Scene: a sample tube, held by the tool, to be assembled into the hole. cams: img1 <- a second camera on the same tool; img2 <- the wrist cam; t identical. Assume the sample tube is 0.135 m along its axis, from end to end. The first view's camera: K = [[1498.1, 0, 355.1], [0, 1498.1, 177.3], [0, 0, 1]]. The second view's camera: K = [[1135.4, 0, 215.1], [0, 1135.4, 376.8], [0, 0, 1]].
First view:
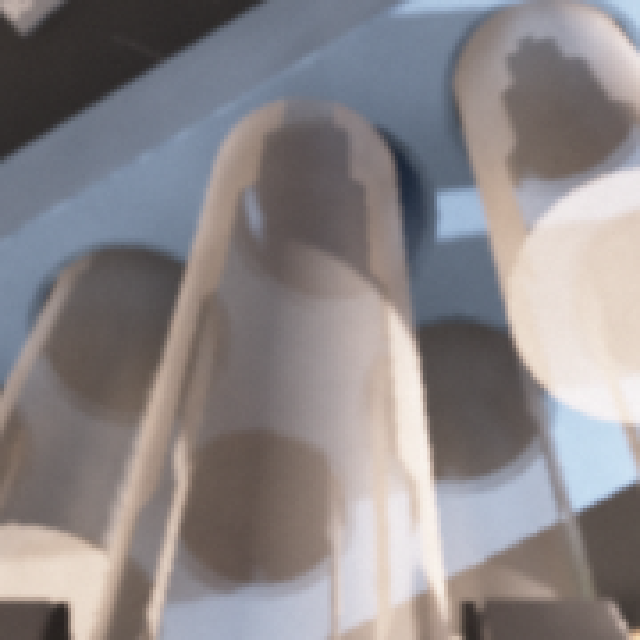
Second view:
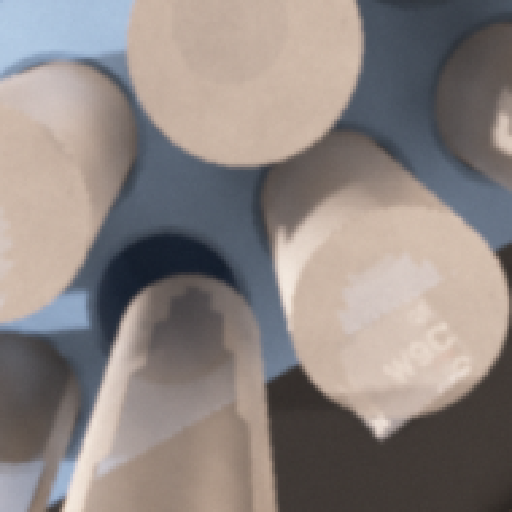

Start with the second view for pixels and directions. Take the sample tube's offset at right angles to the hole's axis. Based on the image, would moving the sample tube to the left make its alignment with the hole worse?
No

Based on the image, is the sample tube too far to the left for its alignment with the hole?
No

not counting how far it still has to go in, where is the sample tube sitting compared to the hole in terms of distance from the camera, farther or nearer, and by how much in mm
farther, 5.5 mm

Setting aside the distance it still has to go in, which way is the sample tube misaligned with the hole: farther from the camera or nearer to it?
Farther
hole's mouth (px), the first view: [333, 217]
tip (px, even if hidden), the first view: [304, 183]
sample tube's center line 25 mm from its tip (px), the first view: [300, 244]
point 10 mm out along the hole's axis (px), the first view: [332, 241]
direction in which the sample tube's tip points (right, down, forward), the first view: [-0.01, -0.31, 0.95]
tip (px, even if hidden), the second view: [190, 341]
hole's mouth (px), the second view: [168, 307]
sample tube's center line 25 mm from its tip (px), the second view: [185, 386]
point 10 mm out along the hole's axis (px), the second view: [166, 321]
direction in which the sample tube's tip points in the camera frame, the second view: [0.01, -0.33, 0.95]
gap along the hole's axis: 2.3 mm
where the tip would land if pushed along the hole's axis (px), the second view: [190, 338]
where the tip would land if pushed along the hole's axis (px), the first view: [305, 178]

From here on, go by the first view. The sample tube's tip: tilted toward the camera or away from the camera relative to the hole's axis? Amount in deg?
1 degree away

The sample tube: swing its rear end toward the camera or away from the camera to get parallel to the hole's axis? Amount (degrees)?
1 degree away
